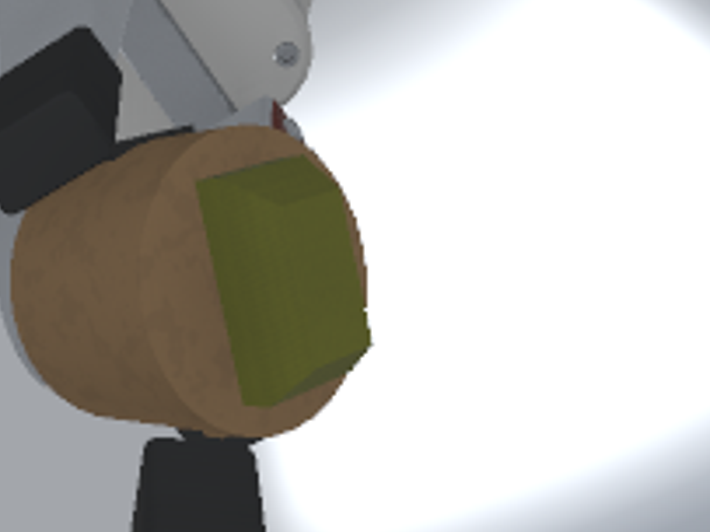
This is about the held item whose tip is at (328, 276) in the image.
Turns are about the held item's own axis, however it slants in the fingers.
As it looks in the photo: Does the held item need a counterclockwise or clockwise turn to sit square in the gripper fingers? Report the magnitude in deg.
Counterclockwise, 29°
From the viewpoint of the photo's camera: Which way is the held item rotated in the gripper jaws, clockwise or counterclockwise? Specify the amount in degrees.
Clockwise, 29°
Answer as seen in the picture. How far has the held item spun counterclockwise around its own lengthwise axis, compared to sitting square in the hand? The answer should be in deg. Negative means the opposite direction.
-29
